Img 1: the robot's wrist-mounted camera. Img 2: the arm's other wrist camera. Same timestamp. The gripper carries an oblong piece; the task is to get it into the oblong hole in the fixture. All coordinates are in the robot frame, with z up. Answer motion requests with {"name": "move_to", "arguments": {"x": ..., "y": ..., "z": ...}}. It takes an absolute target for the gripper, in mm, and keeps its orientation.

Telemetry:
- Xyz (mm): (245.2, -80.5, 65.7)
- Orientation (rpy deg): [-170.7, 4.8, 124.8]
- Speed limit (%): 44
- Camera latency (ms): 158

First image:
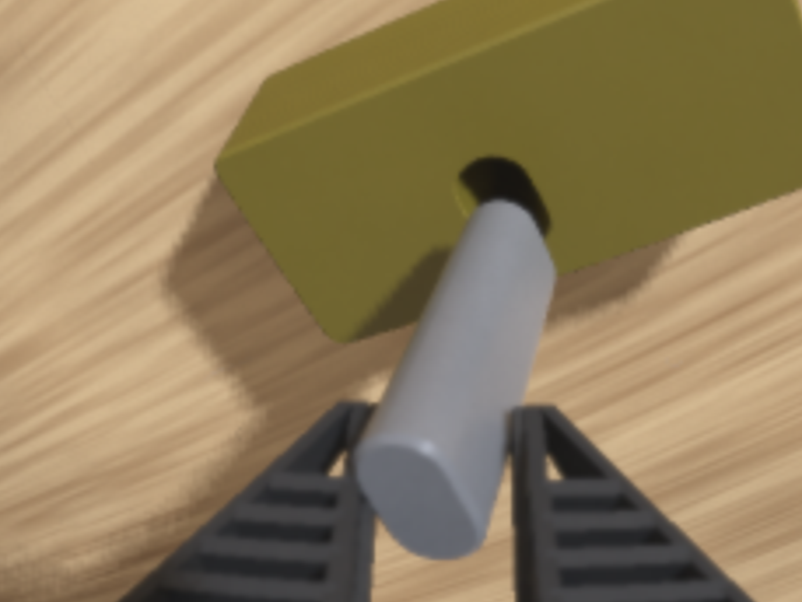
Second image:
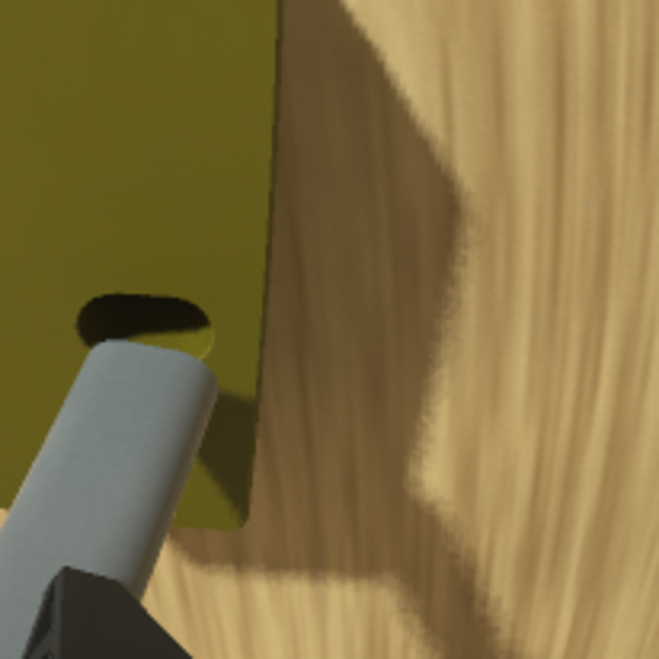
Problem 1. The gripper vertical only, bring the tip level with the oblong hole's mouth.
{"name": "move_to", "arguments": {"x": 245.2, "y": -80.5, "z": 57.9}}
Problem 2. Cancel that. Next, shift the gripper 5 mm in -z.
{"name": "move_to", "arguments": {"x": 245.2, "y": -80.5, "z": 60.7}}
